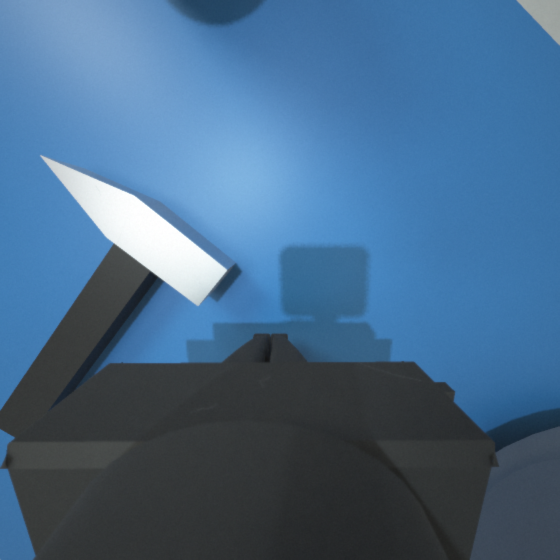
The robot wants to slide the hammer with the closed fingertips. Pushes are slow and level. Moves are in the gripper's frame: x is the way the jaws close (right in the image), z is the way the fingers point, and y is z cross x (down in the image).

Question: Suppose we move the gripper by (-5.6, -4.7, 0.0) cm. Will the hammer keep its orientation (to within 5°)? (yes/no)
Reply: yes

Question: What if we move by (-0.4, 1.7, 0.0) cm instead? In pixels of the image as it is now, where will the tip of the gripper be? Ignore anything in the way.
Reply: (265, 366)

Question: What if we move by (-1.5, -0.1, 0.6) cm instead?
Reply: (246, 334)
